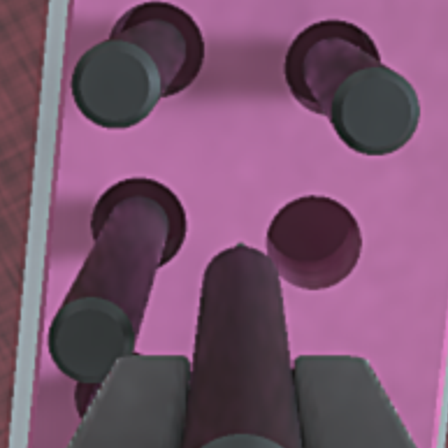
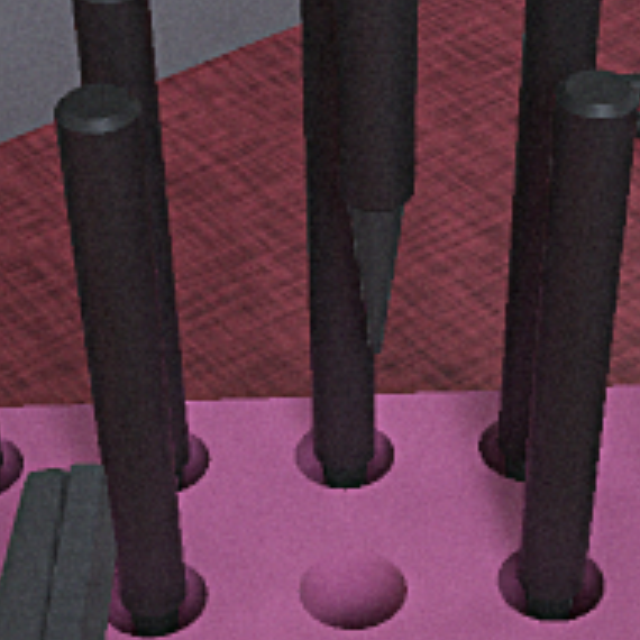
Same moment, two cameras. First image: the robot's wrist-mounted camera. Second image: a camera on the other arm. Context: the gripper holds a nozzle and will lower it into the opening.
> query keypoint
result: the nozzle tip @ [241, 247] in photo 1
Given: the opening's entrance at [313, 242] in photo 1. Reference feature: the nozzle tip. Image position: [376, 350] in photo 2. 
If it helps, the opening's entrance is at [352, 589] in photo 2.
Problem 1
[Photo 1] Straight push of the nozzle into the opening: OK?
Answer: Not yet. Move the nozzle 11 mm right and 5 mm down in the image. Then push it straight in.
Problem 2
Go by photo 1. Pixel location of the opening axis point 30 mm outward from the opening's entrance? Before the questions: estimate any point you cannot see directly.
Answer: [324, 281]
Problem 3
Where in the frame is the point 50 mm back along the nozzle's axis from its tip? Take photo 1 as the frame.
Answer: [241, 336]
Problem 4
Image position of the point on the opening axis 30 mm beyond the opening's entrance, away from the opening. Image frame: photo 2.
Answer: [351, 419]
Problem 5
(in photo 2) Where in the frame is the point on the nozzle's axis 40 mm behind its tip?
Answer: [376, 70]
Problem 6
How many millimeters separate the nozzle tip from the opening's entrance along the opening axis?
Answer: 31 mm
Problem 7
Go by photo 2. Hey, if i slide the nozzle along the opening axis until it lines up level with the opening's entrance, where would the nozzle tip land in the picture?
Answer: [375, 528]
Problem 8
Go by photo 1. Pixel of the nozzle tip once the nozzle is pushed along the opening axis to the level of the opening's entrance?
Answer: [241, 211]
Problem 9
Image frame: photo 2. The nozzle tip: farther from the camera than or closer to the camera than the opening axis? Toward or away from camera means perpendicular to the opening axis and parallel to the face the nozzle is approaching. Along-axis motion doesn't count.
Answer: Farther
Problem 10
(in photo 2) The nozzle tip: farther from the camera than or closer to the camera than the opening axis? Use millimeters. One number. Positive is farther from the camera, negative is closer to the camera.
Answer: 11
